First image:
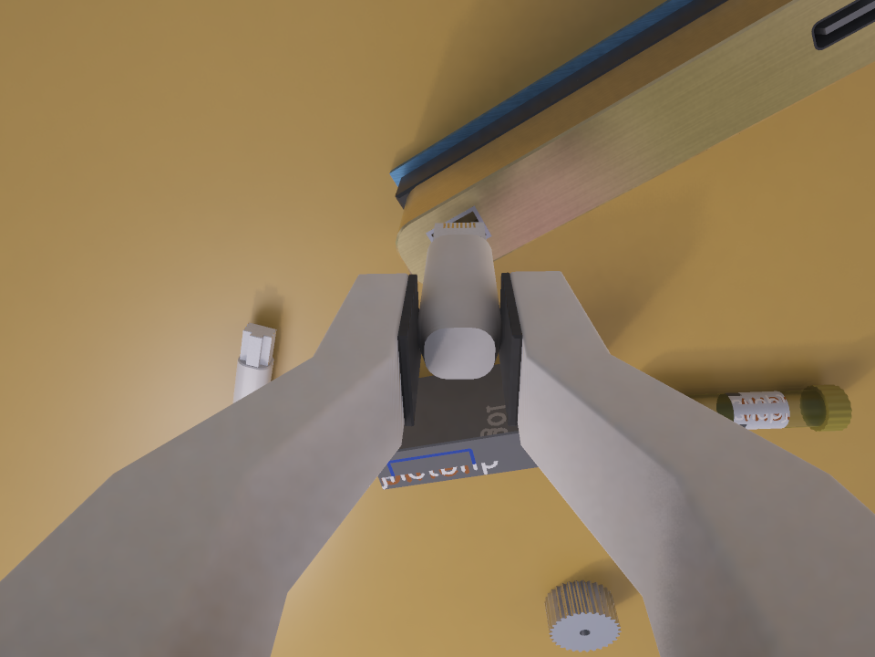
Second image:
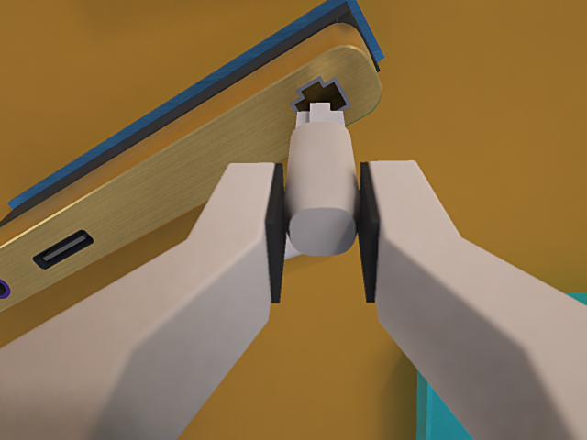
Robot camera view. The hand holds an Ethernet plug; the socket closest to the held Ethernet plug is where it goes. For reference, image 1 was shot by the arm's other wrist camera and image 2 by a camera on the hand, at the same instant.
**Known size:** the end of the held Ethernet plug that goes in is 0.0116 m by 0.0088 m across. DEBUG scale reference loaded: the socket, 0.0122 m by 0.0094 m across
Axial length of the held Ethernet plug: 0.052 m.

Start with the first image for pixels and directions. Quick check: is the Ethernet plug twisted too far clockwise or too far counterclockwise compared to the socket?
clockwise
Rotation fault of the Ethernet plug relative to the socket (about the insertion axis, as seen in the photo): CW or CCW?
CW
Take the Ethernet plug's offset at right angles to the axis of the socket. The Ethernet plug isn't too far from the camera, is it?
No, it isn't.
